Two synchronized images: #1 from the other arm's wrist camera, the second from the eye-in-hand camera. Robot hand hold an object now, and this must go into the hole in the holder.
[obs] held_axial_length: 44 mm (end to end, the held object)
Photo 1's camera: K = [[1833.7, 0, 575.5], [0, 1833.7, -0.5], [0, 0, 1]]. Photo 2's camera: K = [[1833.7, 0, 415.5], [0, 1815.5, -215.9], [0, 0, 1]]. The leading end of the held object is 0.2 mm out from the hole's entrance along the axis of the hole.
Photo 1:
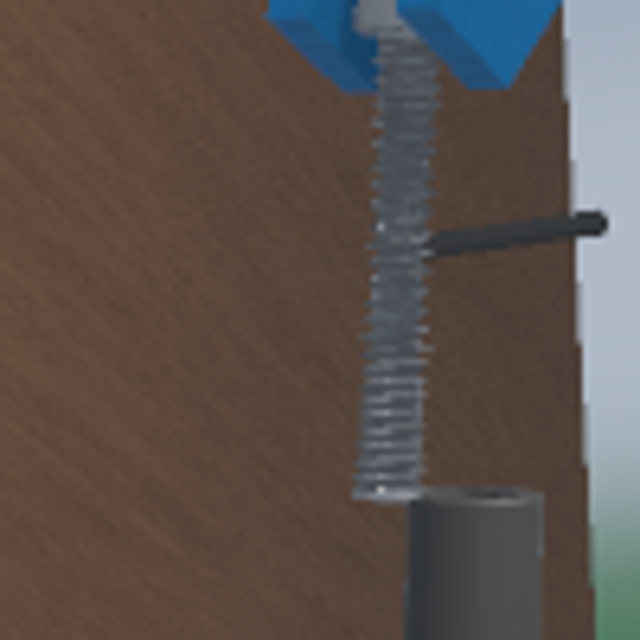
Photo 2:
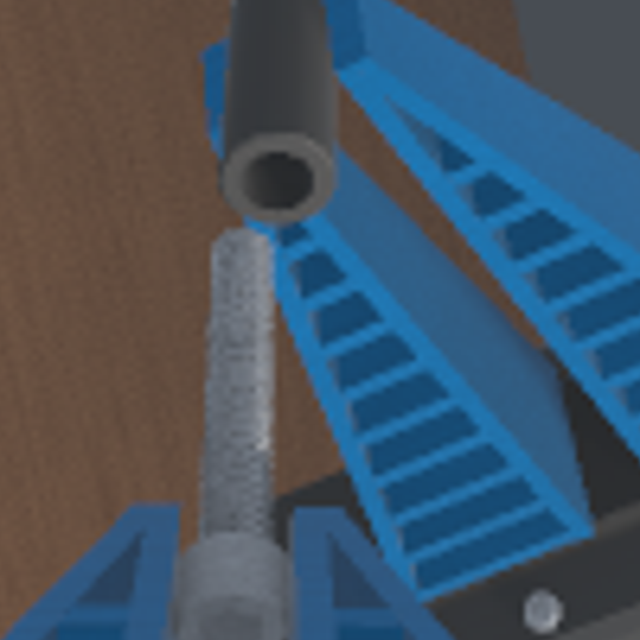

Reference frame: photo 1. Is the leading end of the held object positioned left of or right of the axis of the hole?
Left
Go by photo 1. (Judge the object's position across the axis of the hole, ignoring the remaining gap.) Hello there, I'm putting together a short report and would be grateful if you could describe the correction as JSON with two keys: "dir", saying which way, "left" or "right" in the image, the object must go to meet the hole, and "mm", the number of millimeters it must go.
{"dir": "right", "mm": 7}
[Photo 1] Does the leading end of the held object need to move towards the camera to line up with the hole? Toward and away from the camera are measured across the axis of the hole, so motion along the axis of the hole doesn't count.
No
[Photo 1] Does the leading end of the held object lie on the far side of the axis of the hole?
No
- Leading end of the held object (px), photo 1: (387, 496)
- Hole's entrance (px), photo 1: (476, 492)
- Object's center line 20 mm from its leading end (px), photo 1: (399, 250)
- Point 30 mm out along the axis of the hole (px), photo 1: (486, 140)
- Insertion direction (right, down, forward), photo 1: [-0.02, 0.99, -0.15]
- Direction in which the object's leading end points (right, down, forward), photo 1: [-0.04, 0.99, -0.14]
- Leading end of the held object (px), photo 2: (242, 249)
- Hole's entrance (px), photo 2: (277, 181)
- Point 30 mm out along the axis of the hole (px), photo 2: (270, 415)
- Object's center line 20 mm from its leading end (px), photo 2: (238, 401)
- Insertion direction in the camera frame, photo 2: [-0.05, -0.46, 0.89]
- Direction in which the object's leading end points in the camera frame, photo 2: [-0.07, -0.46, 0.89]
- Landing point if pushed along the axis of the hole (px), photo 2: (242, 248)
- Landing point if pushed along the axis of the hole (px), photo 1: (387, 499)
